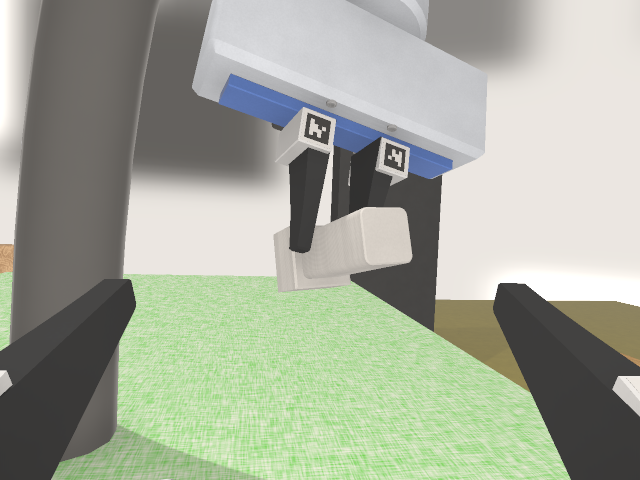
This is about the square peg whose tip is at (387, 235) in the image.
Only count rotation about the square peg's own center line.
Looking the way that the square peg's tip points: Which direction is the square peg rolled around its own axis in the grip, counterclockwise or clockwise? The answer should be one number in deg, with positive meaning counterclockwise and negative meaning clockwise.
-15
